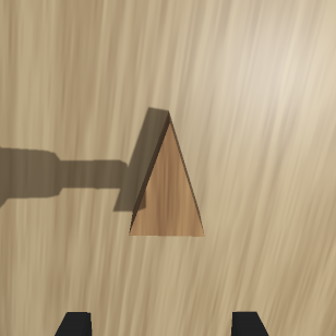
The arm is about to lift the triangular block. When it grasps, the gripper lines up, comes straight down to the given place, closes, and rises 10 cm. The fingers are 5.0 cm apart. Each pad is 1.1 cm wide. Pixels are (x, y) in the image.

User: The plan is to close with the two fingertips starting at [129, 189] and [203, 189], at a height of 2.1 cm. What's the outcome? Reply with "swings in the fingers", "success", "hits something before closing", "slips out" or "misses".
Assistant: success
